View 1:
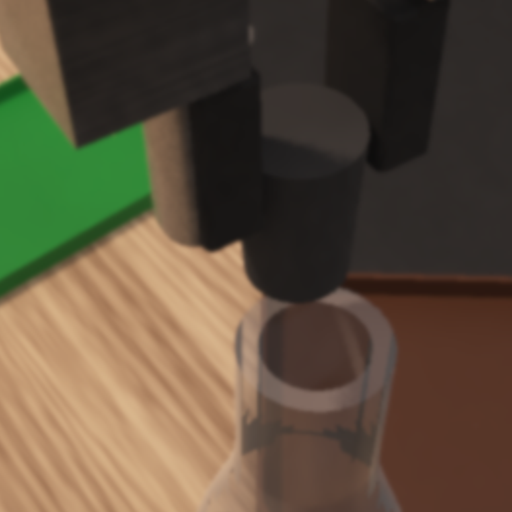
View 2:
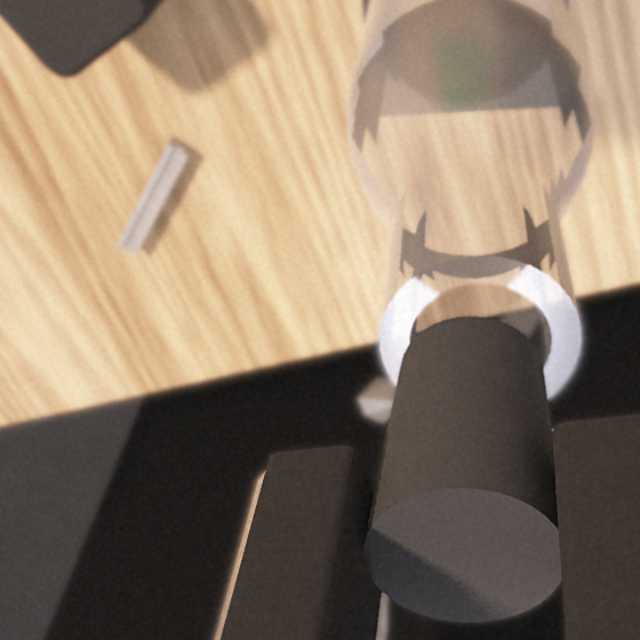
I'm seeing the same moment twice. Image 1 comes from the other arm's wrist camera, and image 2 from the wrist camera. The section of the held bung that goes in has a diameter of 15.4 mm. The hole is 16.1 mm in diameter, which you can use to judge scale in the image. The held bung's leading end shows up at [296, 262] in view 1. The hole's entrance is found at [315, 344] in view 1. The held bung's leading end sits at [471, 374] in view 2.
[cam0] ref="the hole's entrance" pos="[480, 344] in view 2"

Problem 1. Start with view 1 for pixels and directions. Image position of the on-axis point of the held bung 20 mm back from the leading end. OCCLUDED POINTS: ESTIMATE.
[298, 152]
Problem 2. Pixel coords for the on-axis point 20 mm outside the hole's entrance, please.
[323, 245]
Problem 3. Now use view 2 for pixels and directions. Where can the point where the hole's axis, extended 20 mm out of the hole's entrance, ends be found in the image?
[485, 463]
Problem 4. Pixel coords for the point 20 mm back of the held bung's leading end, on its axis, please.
[466, 525]
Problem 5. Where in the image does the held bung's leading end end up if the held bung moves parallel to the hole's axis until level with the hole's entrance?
[469, 306]
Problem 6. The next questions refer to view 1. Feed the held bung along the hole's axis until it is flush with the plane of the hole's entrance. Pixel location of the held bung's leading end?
[293, 321]
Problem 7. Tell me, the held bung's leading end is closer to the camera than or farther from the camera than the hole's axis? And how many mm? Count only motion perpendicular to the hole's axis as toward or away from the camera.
farther, 4 mm
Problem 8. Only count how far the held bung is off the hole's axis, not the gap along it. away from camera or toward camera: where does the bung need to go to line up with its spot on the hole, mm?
toward camera, 4 mm
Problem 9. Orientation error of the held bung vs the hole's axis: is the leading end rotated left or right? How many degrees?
right, 1°
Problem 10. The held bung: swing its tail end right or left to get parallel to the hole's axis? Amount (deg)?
right, 1°
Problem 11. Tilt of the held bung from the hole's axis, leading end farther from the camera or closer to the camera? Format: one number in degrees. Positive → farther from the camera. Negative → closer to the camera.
+3
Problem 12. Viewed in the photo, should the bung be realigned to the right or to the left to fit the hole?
Right
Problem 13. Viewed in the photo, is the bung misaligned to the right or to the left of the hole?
Left
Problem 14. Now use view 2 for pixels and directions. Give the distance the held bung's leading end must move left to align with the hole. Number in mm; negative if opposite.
-1
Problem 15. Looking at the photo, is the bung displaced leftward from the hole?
Yes
